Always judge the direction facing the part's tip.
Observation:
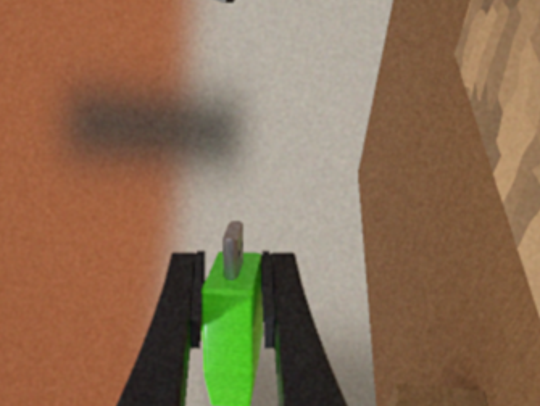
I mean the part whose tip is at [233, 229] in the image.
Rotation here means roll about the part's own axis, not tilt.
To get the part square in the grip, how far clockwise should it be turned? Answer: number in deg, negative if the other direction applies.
-8.7
